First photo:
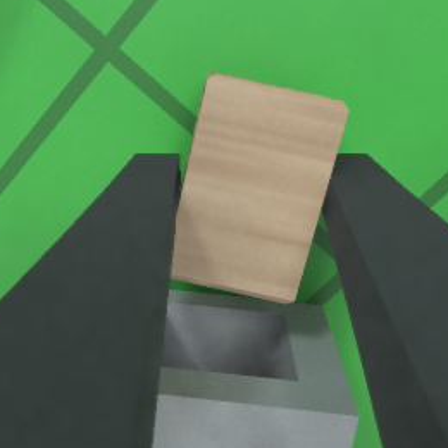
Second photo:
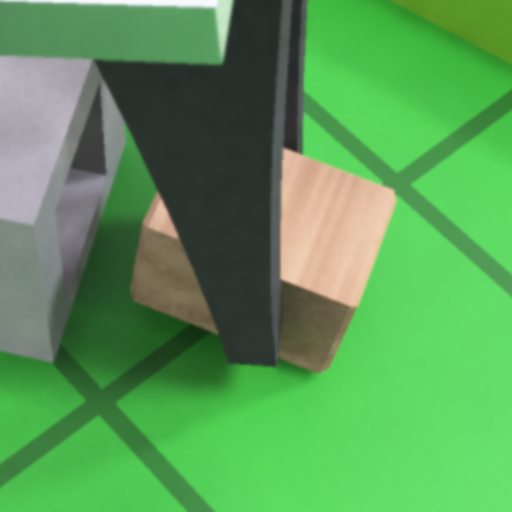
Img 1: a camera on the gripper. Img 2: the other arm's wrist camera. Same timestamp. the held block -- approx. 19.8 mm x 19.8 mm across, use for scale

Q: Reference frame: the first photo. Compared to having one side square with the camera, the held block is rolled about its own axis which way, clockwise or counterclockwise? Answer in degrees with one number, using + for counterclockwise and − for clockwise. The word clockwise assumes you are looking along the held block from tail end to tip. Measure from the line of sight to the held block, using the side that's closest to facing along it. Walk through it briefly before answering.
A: Across its tip, its midline runs from x=171, y=261 to x=279, y=285
Square to the camera, that would run from x=171, y=260 to x=279, y=287
So it's rolled about 6° counterclockwise
Answer: 6

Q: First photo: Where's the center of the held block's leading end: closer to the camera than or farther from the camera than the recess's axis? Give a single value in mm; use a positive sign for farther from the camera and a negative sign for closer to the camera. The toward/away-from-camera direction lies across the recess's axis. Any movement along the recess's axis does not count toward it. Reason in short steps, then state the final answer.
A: The first photo: tip at x=225, y=273, recess at x=223, y=337
The second photo: tip at x=159, y=207, recess at x=82, y=191
Let g be the gap along the axis, d the offset away from the first photo's camera, and s the offset to the right in the first photo
s ≈ -1.2 mm
In the first photo it looks 10.2 mm out along the axis: 0.88 g + 0.48 d = 10.2
In the second photo it looks 0.0 mm across the axis (down is positive): 0.62 d + 0.79 s = 0.0
Solving: g = 10.8 mm, d = 1.5 mm
Answer: 1.5

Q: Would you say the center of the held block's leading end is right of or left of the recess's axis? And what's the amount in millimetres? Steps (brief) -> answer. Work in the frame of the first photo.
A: Tip at x=225, y=273, recess at x=223, y=337
Gap along the axis ≈ 10.8 mm
Pushed straight in, it lands at x=217, y=332
Its miss has a component of 7.0 px left
Scale that way ≈ 6.04 px/mm
Offset = 7.0 / 6.04 = 1.2 mm
Answer: Left, 1.2 mm

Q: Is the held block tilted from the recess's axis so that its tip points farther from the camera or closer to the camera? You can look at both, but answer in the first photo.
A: Closer

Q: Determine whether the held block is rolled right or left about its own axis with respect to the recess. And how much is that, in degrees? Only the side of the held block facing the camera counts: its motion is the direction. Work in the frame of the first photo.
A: 0°

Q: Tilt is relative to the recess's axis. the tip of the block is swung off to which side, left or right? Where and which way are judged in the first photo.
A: left

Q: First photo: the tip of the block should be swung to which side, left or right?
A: right
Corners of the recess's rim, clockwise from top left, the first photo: x=161, y=301, x=284, y=314, x=298, y=381, x=152, y=365
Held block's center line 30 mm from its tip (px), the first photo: x=272, y=87
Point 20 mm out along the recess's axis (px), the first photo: x=239, y=224
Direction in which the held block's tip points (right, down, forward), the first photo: [-0.20, 0.94, 0.28]
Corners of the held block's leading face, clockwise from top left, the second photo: x=190, y=123, x=174, y=194, x=130, y=289, x=142, y=222
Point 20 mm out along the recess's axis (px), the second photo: x=222, y=220
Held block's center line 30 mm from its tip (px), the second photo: x=360, y=285
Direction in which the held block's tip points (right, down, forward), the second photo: [-0.93, -0.36, 0.09]
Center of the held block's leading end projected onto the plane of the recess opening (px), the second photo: x=85, y=192

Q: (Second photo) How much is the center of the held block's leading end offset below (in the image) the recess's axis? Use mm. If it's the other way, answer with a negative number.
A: 0.0
